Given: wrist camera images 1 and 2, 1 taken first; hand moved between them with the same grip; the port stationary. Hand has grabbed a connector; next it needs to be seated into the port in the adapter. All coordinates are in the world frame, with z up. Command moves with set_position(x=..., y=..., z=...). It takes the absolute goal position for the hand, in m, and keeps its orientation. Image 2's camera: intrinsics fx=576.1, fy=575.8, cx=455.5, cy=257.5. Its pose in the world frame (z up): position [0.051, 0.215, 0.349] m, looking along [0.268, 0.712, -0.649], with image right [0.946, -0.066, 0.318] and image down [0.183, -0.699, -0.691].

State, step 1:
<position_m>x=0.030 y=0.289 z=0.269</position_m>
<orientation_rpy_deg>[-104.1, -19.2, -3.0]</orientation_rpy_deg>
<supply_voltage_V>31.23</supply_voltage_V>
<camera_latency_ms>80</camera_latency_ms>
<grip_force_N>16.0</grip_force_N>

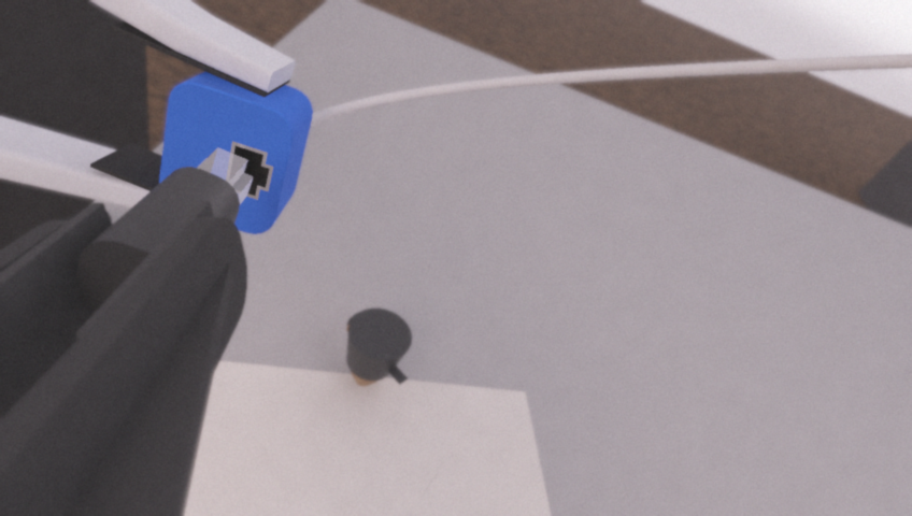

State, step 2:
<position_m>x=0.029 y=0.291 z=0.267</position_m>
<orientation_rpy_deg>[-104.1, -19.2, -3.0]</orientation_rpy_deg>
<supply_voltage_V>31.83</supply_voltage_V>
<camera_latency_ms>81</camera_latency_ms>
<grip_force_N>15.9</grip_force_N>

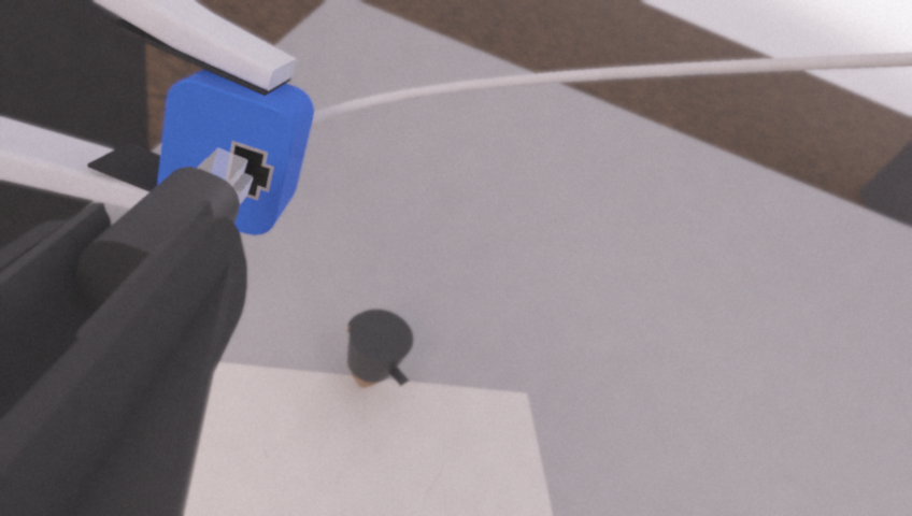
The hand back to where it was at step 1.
set_position(x=0.030, y=0.289, z=0.269)
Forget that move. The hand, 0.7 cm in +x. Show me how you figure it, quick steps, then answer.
Now at x=0.029 y=0.291 z=0.267
Move by x=0.007 y=0.000 z=0.000
x: 0.029 + 0.007 = 0.036
y: 0.291 + 0.000 = 0.291
z: 0.267 + 0.000 = 0.267
Answer: set_position(x=0.036, y=0.291, z=0.267)
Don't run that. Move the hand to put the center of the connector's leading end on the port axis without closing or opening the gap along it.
set_position(x=0.027, y=0.289, z=0.260)
